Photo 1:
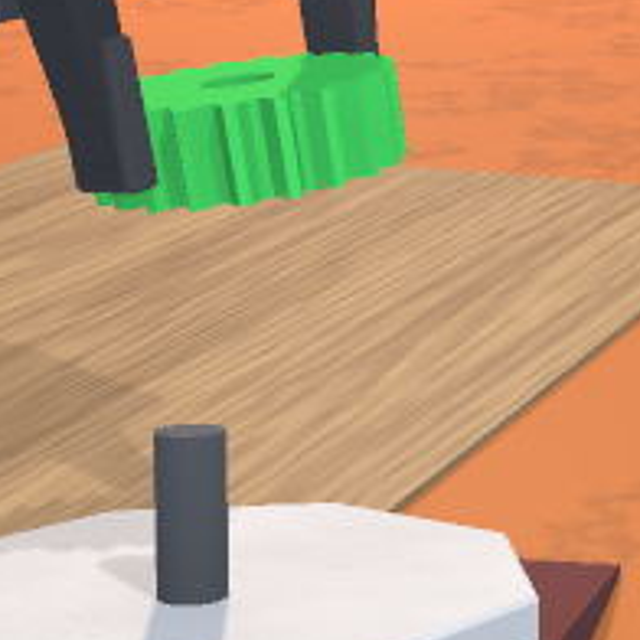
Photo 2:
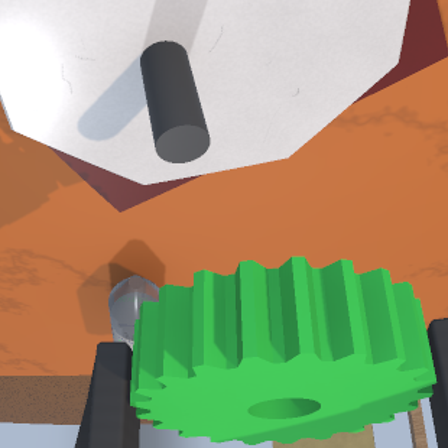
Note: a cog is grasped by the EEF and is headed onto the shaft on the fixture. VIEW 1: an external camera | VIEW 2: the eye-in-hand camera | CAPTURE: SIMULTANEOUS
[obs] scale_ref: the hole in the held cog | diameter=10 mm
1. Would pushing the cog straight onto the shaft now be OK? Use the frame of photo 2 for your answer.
No. Swing the cog's tail end 12° right, pivoting on its leading end. Shift the cog 6.8 mm left and 5.9 mm closer to the camera. Then slide it straight on.
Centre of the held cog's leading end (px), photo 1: [253, 172]
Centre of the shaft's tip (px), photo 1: [189, 430]
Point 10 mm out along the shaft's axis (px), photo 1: [188, 357]
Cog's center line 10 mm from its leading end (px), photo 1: [240, 99]
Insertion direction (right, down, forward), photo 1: [-0.01, 0.99, 0.12]
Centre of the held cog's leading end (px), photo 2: [278, 328]
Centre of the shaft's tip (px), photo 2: [183, 144]
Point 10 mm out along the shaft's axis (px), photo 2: [193, 190]
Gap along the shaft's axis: 34.6 mm
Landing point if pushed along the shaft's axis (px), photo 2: [226, 156]
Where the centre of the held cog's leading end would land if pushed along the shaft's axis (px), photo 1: [257, 426]
